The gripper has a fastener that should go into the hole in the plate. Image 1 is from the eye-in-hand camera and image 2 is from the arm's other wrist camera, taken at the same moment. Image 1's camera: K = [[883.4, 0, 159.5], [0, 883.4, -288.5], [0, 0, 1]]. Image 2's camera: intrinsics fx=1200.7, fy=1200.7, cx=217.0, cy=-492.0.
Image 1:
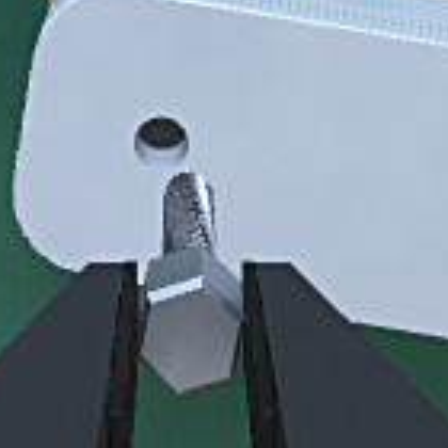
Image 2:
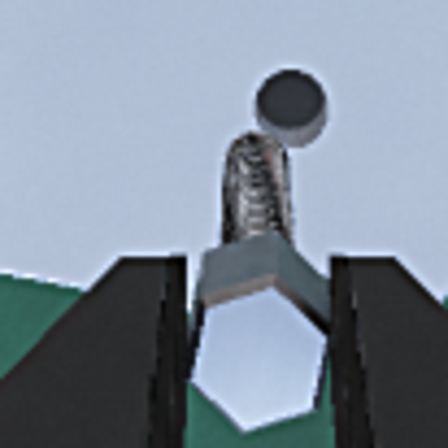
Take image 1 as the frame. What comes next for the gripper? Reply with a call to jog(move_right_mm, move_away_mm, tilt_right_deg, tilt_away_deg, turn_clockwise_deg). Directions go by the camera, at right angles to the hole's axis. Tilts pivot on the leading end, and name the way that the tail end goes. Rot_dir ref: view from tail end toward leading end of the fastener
jog(-3.5, 0.6, 0, 6, 0)
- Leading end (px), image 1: (188, 194)
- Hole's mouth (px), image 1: (161, 143)
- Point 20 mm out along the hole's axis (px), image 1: (157, 237)
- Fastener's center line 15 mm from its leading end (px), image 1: (189, 265)
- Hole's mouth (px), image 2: (291, 108)
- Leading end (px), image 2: (256, 162)
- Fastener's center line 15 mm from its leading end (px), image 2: (257, 258)
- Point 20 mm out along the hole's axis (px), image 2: (299, 191)
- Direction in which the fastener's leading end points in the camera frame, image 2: [0.03, 0.06, 1.00]
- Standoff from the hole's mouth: 12.6 mm
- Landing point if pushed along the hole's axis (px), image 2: (255, 113)
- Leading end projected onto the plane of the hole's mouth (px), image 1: (187, 140)
